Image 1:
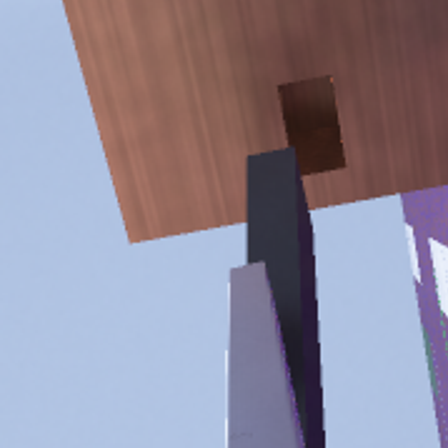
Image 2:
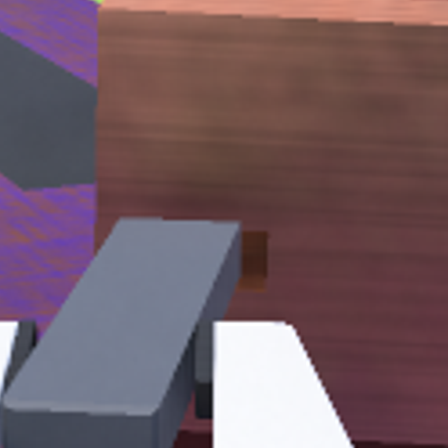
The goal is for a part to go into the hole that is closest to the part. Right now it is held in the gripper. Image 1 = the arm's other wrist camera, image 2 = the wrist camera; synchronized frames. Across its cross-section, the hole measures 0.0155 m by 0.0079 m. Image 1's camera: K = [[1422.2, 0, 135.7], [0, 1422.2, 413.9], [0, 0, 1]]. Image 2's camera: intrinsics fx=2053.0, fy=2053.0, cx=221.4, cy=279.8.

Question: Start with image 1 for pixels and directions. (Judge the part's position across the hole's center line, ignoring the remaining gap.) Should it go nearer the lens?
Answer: Yes
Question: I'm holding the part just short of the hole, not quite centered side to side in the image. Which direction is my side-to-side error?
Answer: Leftward.
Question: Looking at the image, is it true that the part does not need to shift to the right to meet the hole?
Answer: No
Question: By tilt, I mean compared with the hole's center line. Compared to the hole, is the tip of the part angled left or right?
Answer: Right.
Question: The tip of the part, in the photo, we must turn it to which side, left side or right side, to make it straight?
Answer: left
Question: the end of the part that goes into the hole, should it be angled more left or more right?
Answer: left
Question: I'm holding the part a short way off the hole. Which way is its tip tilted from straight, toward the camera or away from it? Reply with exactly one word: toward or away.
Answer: toward
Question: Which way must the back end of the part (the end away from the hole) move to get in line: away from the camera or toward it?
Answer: Toward it
